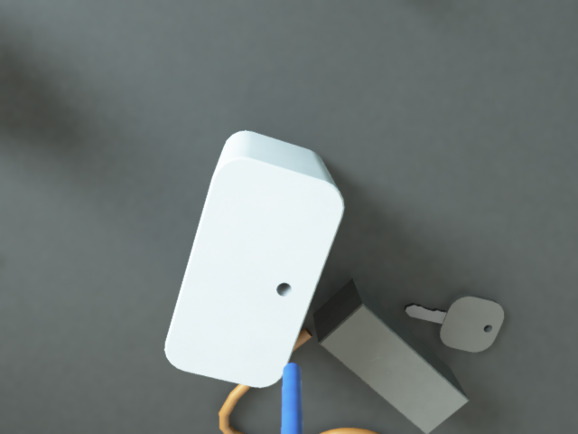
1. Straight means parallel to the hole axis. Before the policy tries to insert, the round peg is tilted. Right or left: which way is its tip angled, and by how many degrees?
Right, 3 degrees
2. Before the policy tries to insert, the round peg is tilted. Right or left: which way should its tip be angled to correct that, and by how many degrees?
Left, 3 degrees
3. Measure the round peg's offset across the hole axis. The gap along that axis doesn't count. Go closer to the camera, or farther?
Closer.
